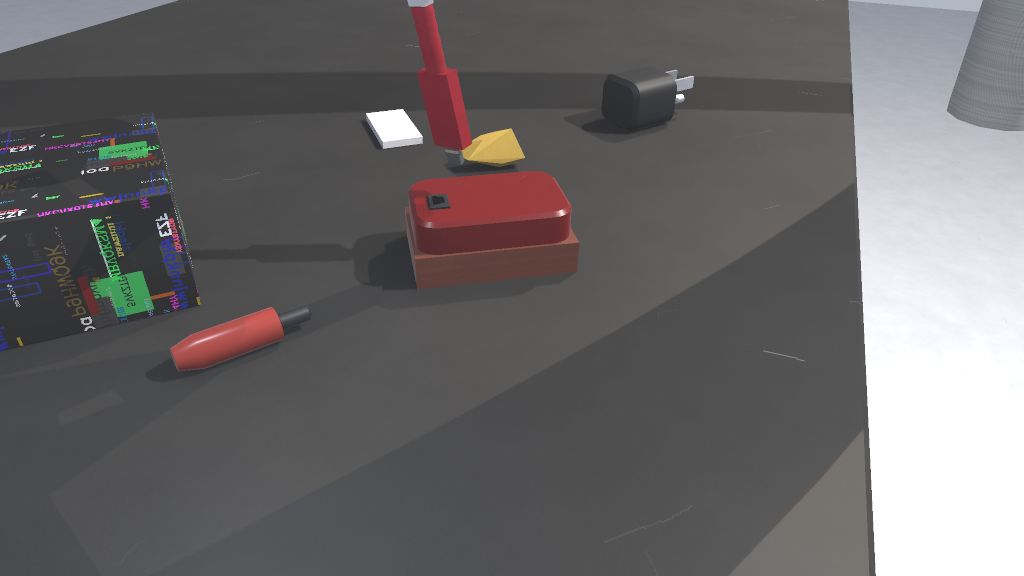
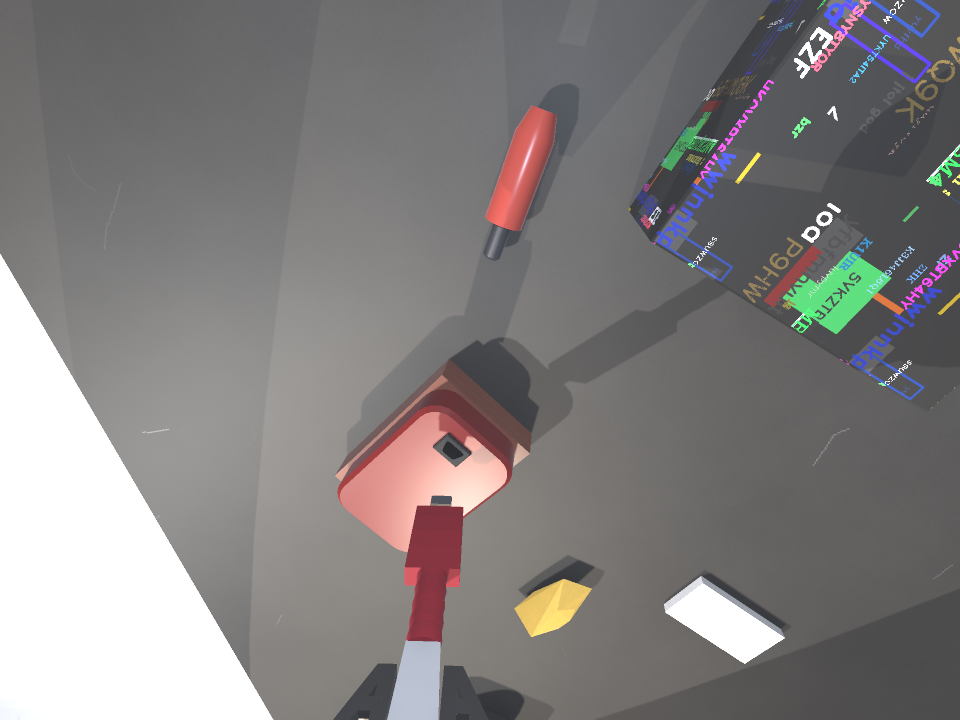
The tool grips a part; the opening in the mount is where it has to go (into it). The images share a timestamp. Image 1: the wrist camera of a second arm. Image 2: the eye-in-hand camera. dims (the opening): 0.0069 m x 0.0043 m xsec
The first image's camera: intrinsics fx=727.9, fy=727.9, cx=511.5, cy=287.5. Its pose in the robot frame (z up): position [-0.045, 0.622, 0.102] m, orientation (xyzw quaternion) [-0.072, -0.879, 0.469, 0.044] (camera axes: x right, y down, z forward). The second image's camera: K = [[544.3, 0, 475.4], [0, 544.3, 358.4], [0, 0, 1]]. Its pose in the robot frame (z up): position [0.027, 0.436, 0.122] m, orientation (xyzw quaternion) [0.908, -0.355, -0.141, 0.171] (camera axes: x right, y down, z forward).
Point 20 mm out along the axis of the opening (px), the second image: [439, 492]
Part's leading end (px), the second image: [441, 500]
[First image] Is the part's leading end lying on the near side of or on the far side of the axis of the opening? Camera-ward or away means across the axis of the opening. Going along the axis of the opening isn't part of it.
Far side
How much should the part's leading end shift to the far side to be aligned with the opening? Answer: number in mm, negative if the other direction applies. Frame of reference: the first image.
-7
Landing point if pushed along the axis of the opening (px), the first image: [458, 190]
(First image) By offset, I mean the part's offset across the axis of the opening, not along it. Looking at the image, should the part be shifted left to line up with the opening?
Yes
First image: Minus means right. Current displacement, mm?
-7 mm
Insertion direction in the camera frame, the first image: [-0.01, 0.83, 0.56]
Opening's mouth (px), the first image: [438, 200]
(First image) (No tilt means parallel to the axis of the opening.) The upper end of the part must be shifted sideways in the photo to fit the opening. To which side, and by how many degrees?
Right, 10°
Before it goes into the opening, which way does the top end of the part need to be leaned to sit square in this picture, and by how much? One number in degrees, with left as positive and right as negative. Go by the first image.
-10°
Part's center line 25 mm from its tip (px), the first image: [442, 96]
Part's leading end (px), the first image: [457, 162]
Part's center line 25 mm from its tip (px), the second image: [435, 553]
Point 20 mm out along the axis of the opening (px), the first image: [435, 147]
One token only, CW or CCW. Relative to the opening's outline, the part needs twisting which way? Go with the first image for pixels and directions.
CW
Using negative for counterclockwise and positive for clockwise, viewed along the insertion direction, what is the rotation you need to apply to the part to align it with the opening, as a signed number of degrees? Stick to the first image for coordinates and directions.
+42°
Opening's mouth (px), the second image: [451, 451]
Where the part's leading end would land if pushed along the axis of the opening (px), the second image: [448, 477]
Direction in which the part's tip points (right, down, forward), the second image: [0.01, -0.30, 0.95]
